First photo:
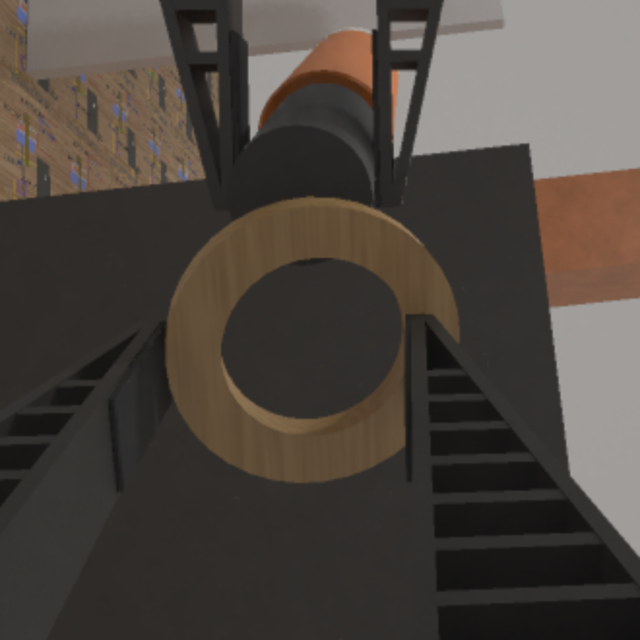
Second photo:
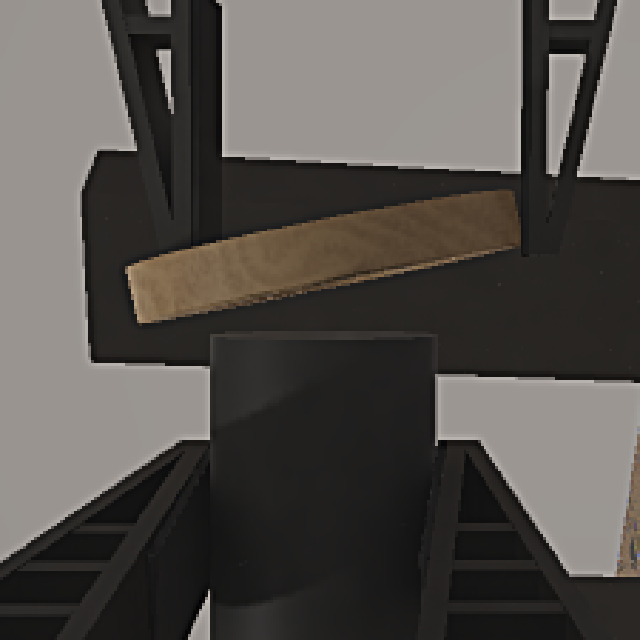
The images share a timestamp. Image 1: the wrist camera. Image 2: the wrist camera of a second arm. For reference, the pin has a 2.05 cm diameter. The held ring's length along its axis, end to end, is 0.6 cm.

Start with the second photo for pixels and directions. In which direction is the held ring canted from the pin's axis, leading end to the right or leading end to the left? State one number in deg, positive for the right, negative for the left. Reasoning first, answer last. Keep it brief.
Leading end at (334, 284)
10 mm back along its center line: (314, 189)
If it were straight, that would be at (334, 187)
The difference has a component of 20.0 px to the left
At about 9.72 px/mm, that's 20.0 / 9.72 = 2.1 mm
Its rear end leans asin(2.1 / 10) = 12° that way, so its leading end points to the right
So: +12
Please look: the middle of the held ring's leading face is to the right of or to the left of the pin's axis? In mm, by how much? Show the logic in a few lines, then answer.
Leading end at (334, 284), pin at (325, 335)
Gap along the axis ≈ 4.6 mm
Pushed straight on, it lands at (334, 327)
Its miss has a component of 9.4 px to the right
Scale that way ≈ 10.3 px/mm
Offset = 9.4 / 10.3 = 0.9 mm
So: right, 0.9 mm
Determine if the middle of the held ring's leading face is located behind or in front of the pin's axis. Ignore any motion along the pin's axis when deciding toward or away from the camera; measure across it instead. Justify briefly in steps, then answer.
The second photo: leading end at (334, 284), pin at (325, 335)
The first photo: leading end at (313, 334), pin at (300, 196)
Let g be the gap along the axis, d the offset away from the second photo's camera, and s the offset to the right in the second photo
s ≈ 0.9 mm
In the second photo it looks 5.3 mm out along the axis: 1.0 g + 0.04 d = 5.3
In the first photo it looks 17.4 mm out along the axis: 0.25 g + 0.82 d + 0.52 s = 17.4
Solving: g = 4.5 mm, d = 19.3 mm
So: behind
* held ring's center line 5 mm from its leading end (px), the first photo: (317, 346)
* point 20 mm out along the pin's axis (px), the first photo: (284, 233)
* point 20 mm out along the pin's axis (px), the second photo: (325, 117)
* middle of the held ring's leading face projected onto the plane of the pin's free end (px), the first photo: (315, 323)
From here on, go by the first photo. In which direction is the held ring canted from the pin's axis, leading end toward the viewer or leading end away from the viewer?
away
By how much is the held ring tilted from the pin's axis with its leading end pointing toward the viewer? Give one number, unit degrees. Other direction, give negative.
-4
